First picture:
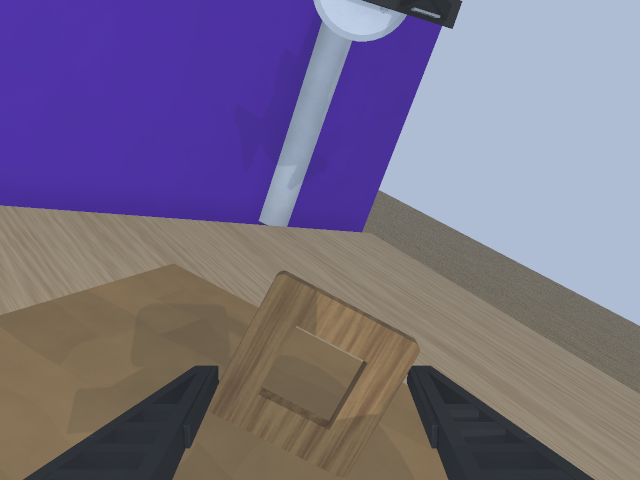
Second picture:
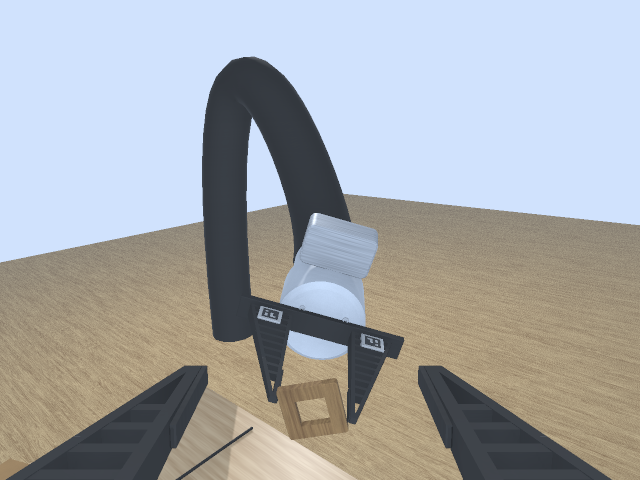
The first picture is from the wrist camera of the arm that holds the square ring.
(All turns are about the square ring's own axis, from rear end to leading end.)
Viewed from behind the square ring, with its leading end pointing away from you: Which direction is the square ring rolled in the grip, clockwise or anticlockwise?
Clockwise
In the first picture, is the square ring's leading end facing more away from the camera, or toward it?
Away
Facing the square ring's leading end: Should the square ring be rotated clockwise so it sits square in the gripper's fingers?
Yes
